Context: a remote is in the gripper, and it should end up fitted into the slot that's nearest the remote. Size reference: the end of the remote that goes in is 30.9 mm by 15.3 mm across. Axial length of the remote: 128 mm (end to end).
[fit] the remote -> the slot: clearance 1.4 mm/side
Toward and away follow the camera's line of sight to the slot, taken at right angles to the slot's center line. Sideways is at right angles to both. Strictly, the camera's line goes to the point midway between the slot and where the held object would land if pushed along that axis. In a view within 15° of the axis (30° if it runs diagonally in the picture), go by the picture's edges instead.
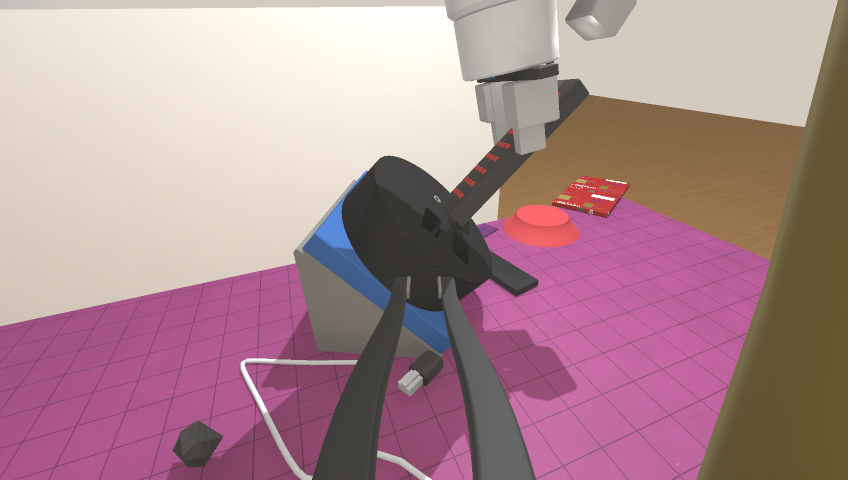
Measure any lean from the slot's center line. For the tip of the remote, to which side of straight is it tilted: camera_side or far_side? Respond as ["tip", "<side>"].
["tip", "camera_side"]

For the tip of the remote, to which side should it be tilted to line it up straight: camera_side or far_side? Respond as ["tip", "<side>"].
["tip", "far_side"]

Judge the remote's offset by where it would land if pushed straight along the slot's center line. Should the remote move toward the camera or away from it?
away

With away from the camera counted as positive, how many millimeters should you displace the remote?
5.3 mm

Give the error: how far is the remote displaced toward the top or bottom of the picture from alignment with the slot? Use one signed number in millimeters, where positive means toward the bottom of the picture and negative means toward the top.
+5.7 mm

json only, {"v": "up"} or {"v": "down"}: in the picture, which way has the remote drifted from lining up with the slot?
{"v": "down"}

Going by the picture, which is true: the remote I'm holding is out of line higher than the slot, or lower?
lower

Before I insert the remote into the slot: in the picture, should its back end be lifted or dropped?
Dropped

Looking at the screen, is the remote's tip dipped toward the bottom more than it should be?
Yes

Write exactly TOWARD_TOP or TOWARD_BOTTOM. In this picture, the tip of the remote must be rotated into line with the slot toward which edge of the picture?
TOWARD_TOP
